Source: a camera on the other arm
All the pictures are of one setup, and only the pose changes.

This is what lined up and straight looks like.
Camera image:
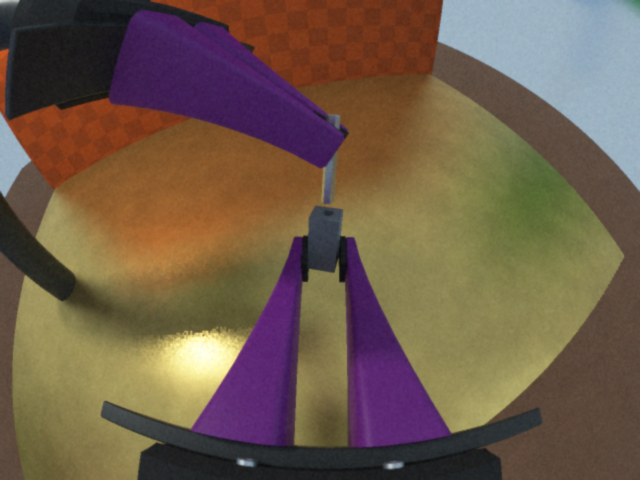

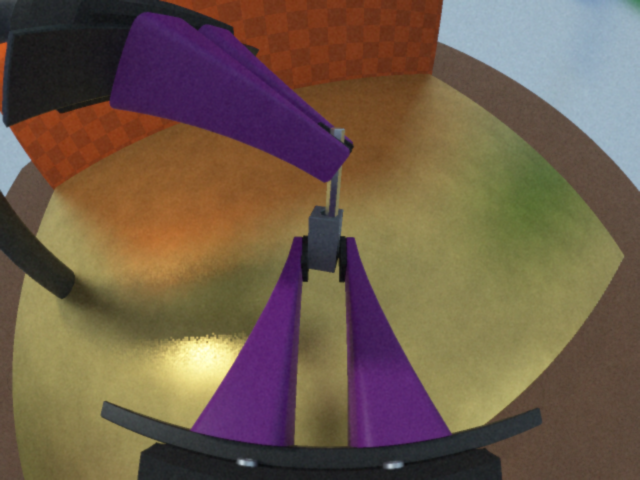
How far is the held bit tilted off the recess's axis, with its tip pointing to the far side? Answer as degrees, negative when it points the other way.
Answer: 0
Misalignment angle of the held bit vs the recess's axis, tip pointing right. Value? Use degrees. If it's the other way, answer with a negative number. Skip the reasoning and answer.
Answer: 0
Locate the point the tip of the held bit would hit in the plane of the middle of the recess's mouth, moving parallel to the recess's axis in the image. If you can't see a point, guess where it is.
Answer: (331, 215)

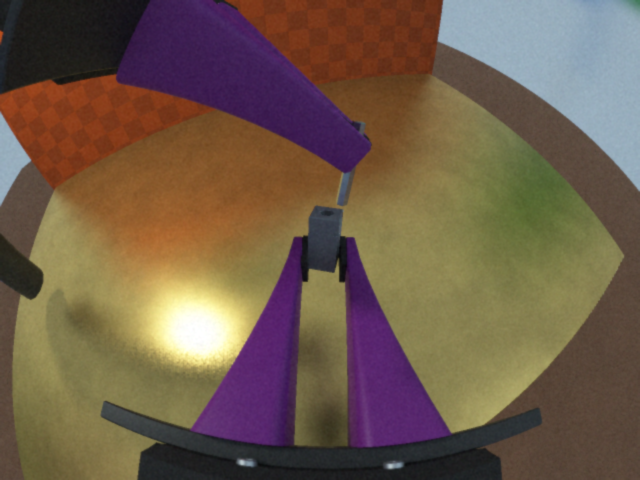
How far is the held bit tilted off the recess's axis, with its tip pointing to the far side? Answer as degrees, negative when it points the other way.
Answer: +2
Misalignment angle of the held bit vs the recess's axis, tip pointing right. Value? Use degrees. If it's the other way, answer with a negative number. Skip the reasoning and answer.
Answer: -7
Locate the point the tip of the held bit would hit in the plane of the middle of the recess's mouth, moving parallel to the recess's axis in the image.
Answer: (340, 210)

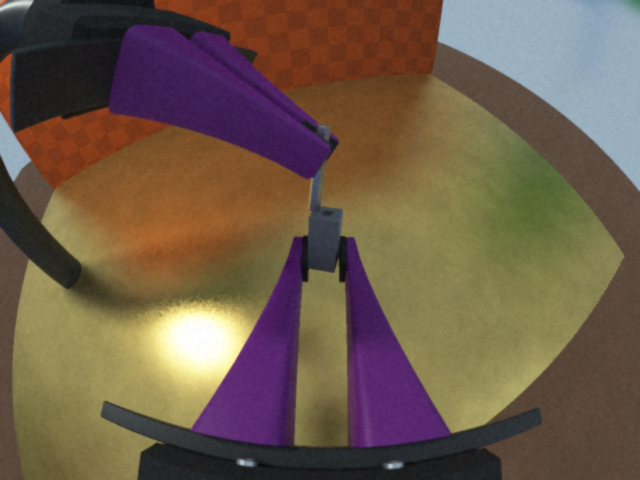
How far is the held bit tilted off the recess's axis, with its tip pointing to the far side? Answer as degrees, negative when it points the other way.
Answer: +3
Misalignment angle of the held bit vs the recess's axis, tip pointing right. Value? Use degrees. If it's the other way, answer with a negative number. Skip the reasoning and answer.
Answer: -4
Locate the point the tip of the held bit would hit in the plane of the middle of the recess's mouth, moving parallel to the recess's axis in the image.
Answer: (313, 211)

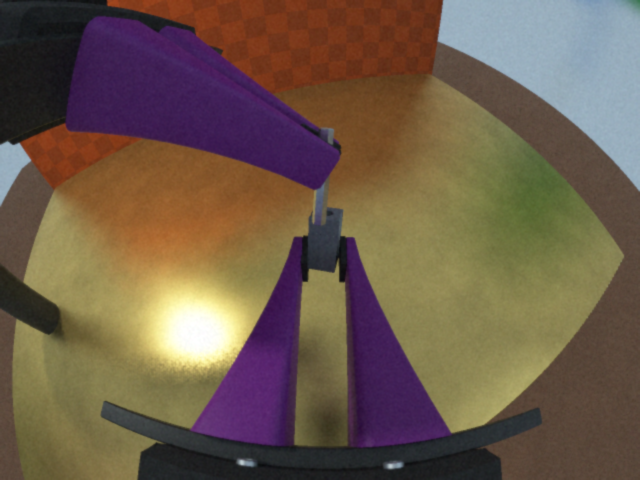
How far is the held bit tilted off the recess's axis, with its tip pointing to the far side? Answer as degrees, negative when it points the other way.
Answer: -2
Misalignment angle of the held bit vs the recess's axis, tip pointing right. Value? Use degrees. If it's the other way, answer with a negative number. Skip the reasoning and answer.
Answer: -1
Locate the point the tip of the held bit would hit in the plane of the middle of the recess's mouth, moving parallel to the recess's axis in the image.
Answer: (318, 225)

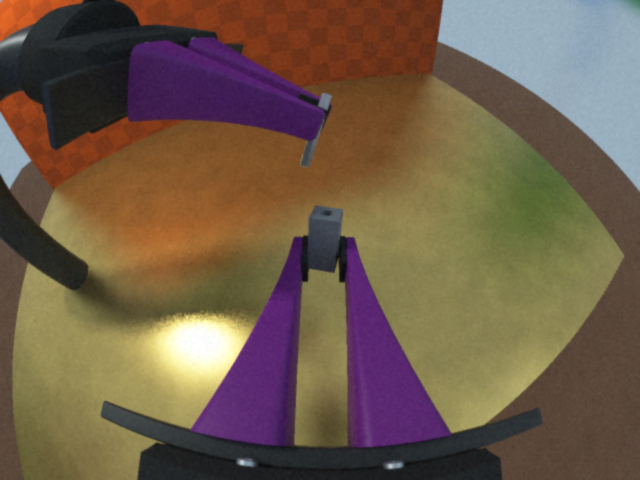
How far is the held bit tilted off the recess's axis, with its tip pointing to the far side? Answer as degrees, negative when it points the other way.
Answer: -8
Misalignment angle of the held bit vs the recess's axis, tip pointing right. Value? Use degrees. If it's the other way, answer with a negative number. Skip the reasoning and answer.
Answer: -14
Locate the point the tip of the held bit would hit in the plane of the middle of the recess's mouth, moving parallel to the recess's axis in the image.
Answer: (303, 192)

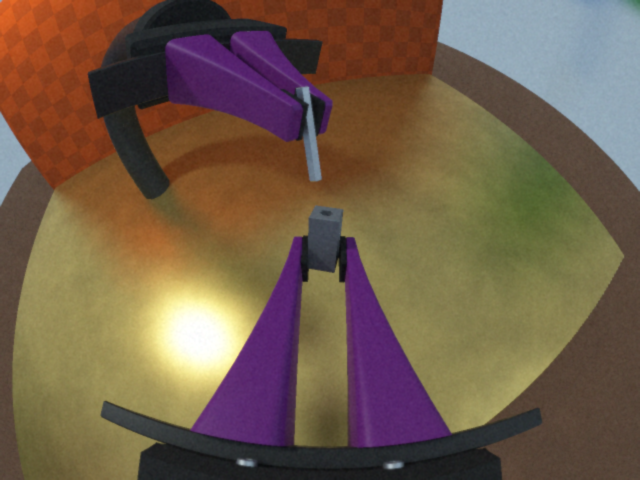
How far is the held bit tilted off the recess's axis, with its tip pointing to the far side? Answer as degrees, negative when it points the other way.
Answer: -3
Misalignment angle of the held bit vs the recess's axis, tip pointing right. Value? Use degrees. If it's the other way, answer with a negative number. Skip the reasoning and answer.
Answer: +10
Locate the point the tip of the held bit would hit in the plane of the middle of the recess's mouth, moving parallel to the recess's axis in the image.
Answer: (314, 215)

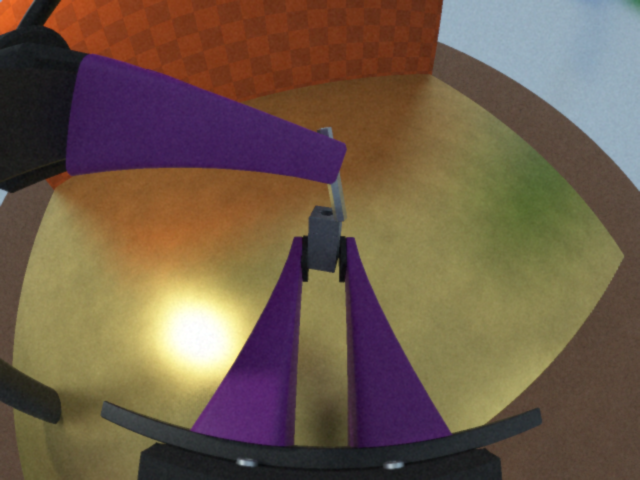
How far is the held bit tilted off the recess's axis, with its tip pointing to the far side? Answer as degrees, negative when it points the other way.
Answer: -6
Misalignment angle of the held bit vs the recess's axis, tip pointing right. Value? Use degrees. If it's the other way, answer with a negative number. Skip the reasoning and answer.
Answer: +14
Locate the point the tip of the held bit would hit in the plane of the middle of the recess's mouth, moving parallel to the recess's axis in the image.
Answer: (340, 223)
